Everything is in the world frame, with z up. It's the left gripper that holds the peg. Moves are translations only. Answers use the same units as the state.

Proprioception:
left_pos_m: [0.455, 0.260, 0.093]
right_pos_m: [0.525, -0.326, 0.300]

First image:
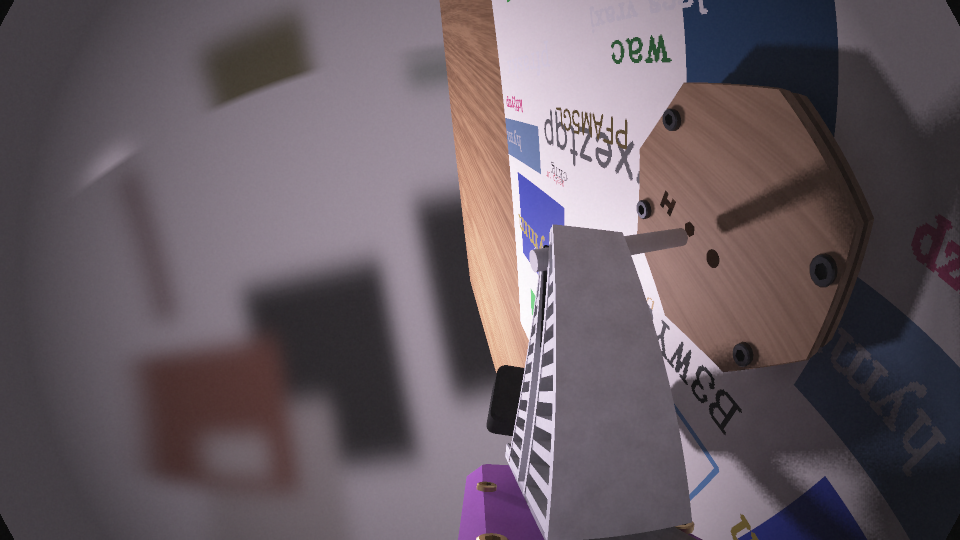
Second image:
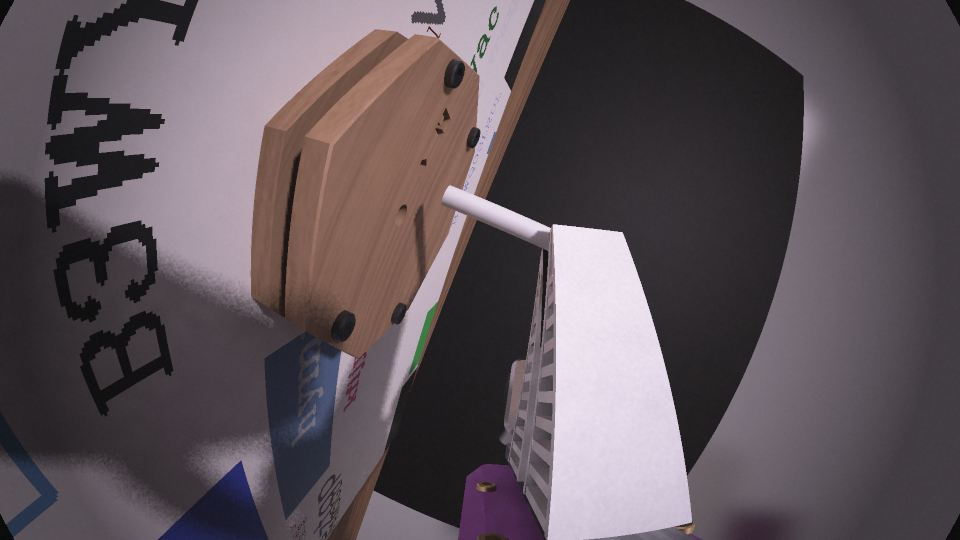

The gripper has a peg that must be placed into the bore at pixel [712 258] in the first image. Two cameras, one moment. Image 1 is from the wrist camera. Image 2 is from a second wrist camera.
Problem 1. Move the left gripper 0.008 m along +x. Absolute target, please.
[0.463, 0.260, 0.093]
